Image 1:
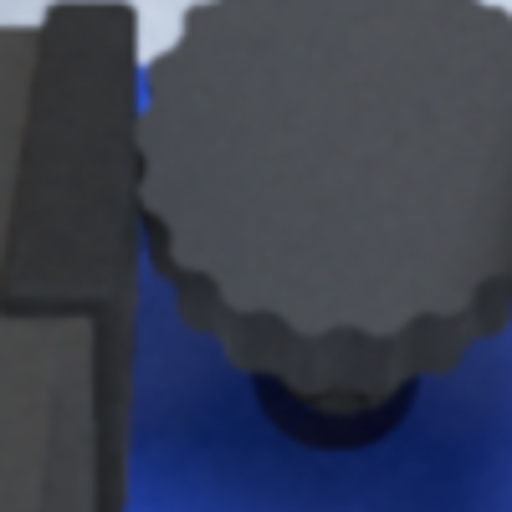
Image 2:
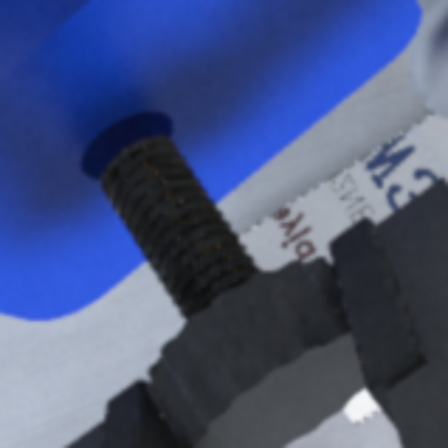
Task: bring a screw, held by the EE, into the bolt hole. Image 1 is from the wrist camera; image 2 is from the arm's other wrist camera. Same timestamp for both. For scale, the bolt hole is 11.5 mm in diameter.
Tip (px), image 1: [342, 347]
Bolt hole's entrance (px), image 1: [335, 371]
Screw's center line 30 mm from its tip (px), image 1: [348, 158]
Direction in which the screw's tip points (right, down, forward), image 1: [0.04, 0.50, 0.87]
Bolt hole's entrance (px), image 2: [127, 146]
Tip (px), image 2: [137, 165]
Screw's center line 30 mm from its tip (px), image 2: [278, 379]
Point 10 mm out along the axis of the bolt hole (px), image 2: [168, 215]
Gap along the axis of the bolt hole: 2.1 mm
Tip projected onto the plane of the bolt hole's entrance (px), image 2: [128, 150]
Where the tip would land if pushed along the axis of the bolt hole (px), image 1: [341, 358]

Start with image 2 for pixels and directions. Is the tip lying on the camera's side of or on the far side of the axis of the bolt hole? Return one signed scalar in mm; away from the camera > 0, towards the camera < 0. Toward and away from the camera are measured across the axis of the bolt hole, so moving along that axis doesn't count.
1.0

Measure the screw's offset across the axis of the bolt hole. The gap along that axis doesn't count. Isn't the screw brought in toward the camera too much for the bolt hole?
No

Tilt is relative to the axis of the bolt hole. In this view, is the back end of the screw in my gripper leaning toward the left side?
No

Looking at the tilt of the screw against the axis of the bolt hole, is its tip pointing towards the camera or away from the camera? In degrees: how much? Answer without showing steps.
0 degrees
